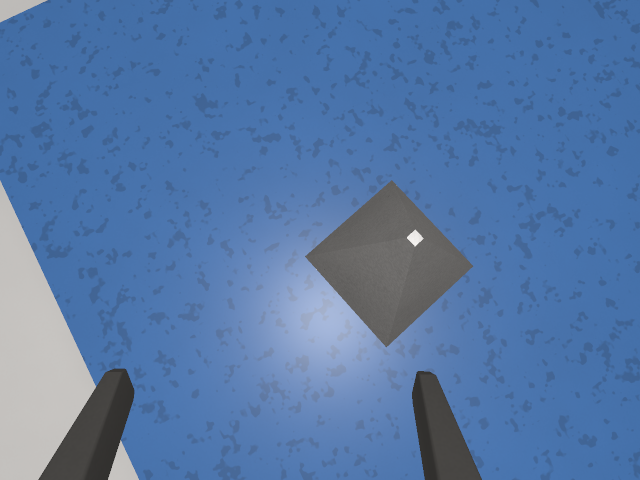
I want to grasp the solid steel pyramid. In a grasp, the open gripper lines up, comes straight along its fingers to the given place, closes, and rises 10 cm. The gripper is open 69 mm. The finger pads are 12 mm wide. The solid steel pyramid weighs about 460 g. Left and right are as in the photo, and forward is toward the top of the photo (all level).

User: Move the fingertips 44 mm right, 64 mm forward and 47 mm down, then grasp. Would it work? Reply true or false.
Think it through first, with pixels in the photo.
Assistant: Open fingertips: (312, 182) and (503, 184)
Their height above the table: 46 mm
Way in: clear.
The fingers overlap it by 25 mm from their tips.
They meet a corner or a slope.
That's too steep for friction to hold.
Answer: false
